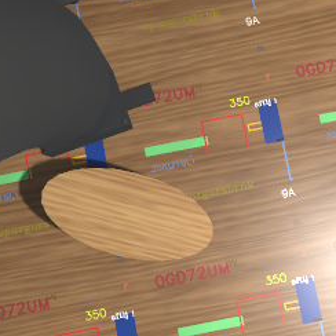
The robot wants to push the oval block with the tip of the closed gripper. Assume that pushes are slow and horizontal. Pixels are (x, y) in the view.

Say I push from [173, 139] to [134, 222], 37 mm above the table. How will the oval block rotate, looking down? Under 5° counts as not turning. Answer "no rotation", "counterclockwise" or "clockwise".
clockwise
